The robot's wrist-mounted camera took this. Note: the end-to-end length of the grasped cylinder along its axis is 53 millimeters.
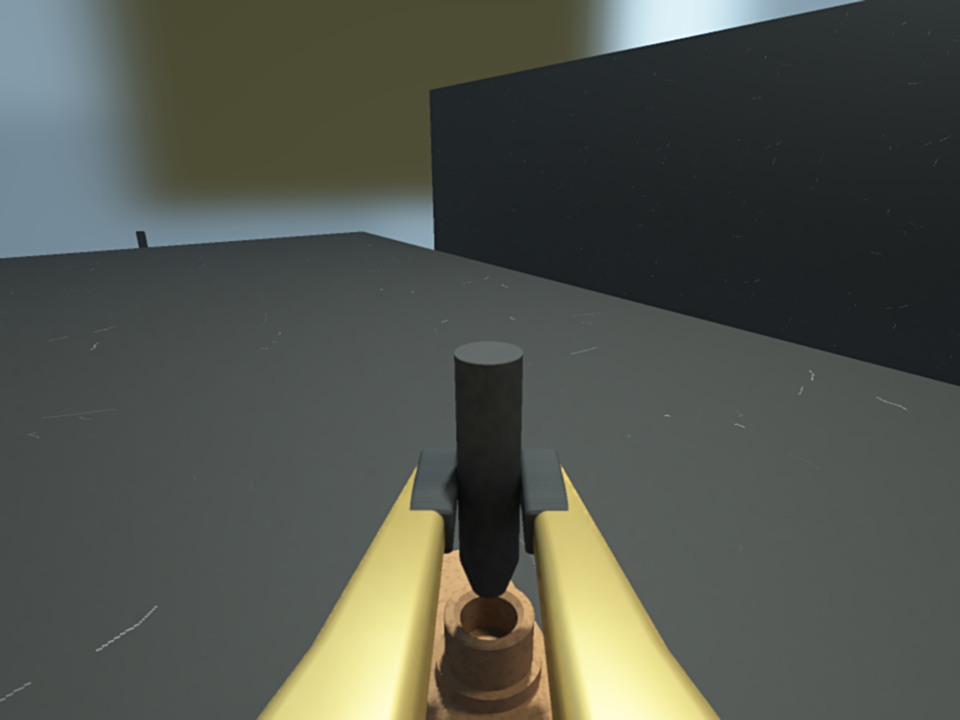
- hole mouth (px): [488, 611]
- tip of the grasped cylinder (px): [489, 585]
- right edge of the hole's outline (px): [518, 612]
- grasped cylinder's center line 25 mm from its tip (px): [489, 484]
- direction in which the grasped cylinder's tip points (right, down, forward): [0.01, 0.94, 0.35]

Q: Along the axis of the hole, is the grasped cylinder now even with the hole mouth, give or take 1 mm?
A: no
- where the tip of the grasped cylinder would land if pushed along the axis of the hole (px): [489, 615]

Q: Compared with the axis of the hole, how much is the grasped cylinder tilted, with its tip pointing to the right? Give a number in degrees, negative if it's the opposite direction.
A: 0
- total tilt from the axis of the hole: 1°
